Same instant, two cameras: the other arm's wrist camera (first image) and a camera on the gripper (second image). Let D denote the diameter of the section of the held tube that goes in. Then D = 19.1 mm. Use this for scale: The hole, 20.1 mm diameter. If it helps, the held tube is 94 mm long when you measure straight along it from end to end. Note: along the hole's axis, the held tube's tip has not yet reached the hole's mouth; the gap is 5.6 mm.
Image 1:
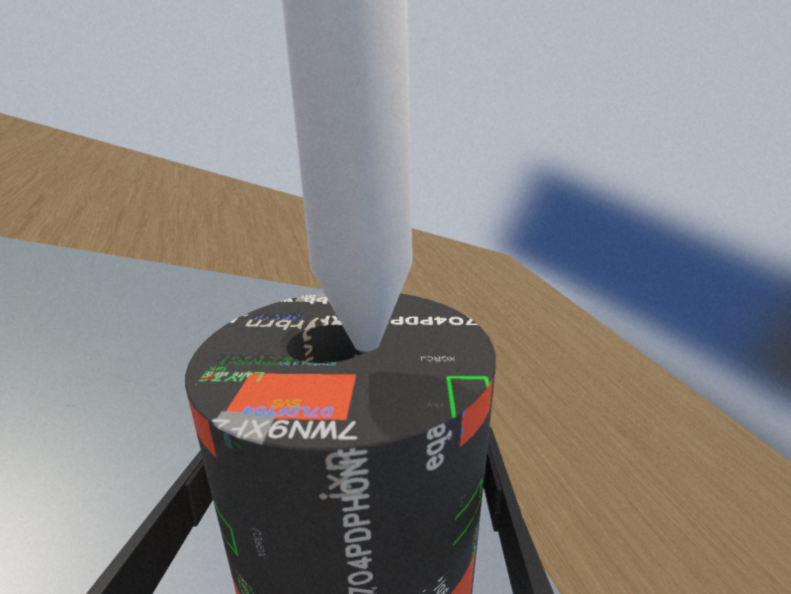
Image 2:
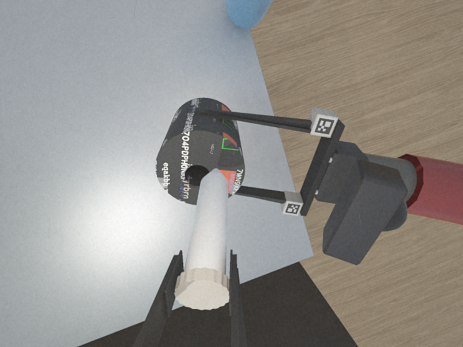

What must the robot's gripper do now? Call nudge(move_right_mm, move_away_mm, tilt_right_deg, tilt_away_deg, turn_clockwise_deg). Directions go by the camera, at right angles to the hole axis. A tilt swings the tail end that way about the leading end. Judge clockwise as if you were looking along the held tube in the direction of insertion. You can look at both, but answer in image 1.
nudge(-8.1, 15.1, 1, -3, 0)
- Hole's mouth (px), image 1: [329, 338]
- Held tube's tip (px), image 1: [366, 345]
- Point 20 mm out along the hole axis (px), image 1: [322, 257]
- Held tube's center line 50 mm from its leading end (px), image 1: [349, 66]
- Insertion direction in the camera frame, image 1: [0.00, 0.92, 0.39]
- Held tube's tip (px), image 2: [216, 171]
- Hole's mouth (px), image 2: [197, 176]
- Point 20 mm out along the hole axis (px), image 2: [195, 192]
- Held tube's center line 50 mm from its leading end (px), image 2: [210, 219]
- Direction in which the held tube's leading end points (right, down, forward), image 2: [-0.01, -0.58, 0.82]
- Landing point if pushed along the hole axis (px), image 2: [216, 167]
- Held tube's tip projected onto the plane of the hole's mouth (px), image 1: [367, 369]
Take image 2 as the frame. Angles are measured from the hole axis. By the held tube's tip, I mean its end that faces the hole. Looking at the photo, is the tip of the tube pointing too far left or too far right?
It's pointing too far right.
